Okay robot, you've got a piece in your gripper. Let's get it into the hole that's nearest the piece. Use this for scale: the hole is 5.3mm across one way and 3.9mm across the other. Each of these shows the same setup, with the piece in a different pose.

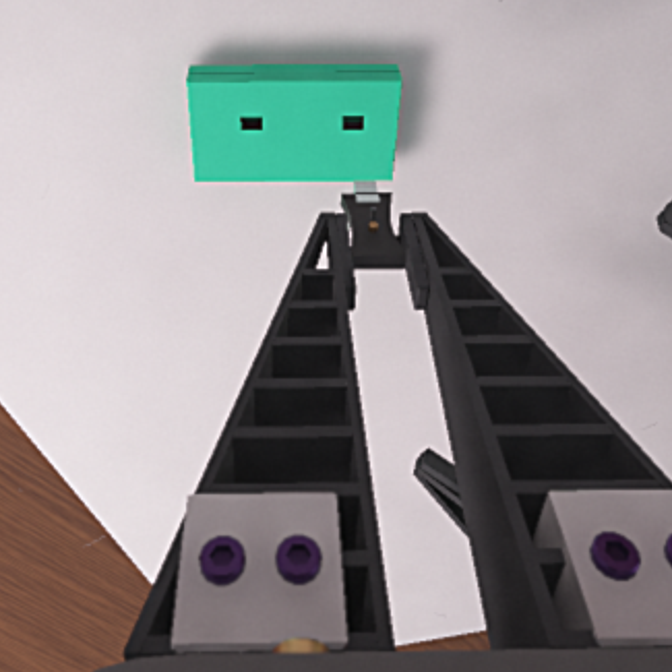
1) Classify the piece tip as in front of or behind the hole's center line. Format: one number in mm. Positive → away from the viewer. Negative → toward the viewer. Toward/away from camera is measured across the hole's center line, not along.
0.0
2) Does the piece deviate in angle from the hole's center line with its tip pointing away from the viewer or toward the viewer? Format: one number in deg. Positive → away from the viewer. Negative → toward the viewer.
0
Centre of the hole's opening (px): (352, 123)

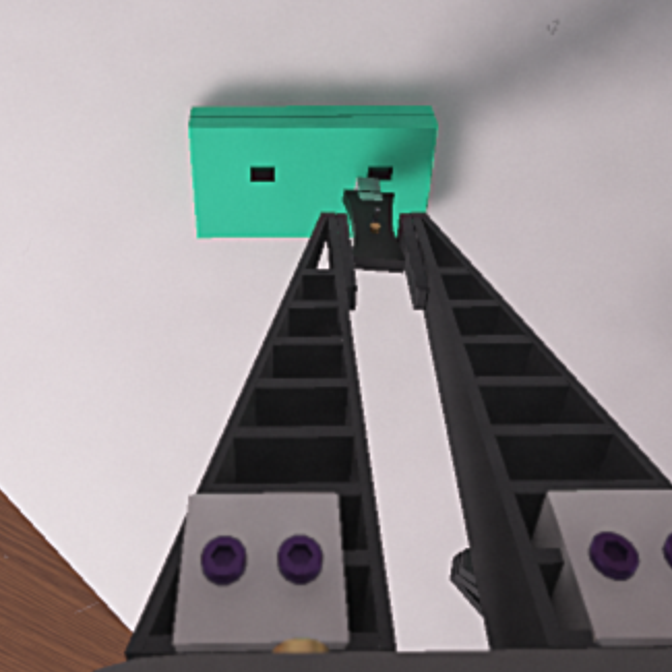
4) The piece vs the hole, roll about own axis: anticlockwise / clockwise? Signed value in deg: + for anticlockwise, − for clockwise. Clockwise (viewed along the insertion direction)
-6
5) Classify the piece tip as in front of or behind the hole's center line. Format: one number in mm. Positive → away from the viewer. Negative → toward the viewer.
+1.6
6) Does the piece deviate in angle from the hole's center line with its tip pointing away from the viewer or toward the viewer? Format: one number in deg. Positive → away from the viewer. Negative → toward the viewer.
-3
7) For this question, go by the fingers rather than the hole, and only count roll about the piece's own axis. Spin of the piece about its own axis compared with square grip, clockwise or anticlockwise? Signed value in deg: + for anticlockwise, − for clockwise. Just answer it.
-6
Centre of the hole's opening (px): (379, 173)

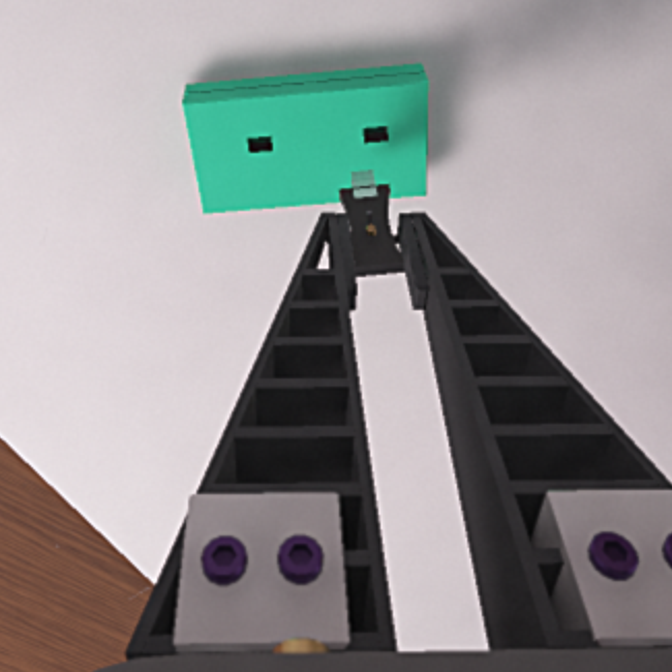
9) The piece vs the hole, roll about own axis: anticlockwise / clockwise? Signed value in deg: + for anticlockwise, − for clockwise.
+2
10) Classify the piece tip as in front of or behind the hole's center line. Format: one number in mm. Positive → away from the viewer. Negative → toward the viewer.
+5.6
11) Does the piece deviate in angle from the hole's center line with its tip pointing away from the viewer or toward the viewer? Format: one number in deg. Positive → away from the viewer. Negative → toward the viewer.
-11
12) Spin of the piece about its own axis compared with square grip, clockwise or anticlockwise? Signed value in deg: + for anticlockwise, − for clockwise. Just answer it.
+7
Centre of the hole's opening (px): (375, 134)

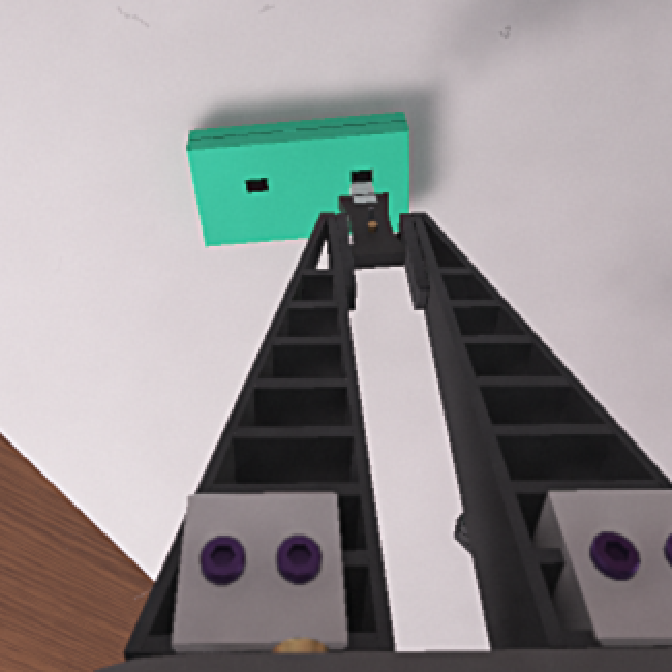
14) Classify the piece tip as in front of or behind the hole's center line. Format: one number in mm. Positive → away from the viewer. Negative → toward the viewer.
-6.8
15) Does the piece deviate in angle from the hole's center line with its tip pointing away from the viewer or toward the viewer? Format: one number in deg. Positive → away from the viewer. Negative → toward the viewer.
+2
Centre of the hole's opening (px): (362, 176)
